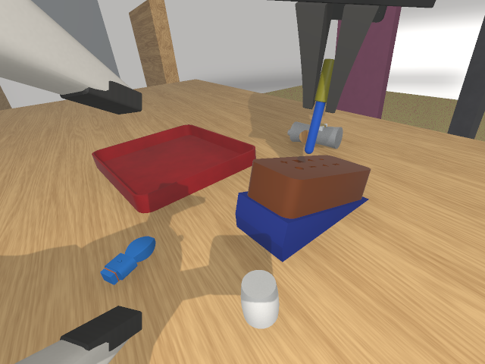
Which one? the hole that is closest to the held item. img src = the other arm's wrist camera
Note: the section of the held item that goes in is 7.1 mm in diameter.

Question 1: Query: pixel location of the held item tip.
(308, 153)
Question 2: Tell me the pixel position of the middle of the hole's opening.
(299, 168)
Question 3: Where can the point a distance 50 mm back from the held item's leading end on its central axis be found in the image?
(324, 87)
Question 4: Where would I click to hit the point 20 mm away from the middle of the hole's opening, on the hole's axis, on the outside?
(304, 143)
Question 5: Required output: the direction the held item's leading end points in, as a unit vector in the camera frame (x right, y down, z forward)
[-0.15, 0.93, 0.35]
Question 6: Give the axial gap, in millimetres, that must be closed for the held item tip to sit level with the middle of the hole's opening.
12.4 mm
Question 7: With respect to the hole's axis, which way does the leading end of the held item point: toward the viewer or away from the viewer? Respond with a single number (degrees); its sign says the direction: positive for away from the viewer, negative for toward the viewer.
1.0
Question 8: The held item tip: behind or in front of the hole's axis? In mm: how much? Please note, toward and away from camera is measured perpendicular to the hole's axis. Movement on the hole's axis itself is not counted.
Can't tell exactly from this view: probably between 5.0 mm in front and 9.0 mm behind. I'd look again from closer, or from another side.
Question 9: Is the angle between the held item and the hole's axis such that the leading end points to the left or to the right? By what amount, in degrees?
Left, 0.8°
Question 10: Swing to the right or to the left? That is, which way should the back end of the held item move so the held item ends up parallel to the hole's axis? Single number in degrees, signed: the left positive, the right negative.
0.8
